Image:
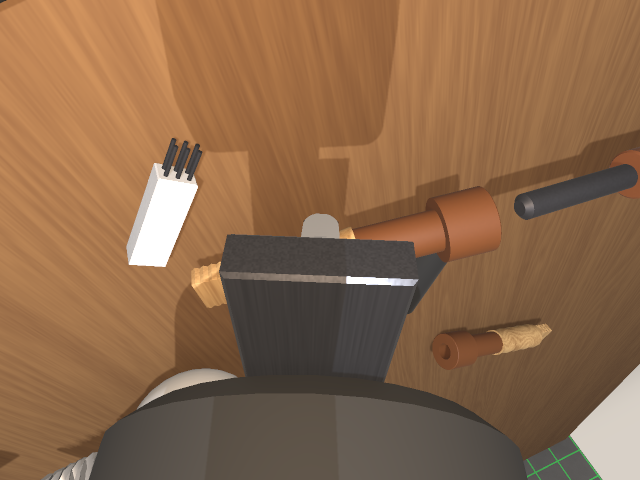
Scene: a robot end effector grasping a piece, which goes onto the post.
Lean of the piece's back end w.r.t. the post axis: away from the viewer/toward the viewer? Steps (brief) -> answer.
If it were straight, the piece would be seen about 55° from end-on
It's seen about 68° from end-on
Its back end leans 68 - 55 = 13° away from the viewer, so its leading end points toward the viewer
Answer: away
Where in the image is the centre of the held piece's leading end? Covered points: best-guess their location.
(486, 218)
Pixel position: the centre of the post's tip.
(519, 208)
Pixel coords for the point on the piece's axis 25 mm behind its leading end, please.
(396, 240)
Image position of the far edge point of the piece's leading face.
(474, 222)
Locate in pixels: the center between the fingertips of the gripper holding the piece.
(320, 241)
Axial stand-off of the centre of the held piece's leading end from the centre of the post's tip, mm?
11.0 mm
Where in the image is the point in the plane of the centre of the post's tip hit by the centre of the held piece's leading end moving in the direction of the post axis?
(519, 208)
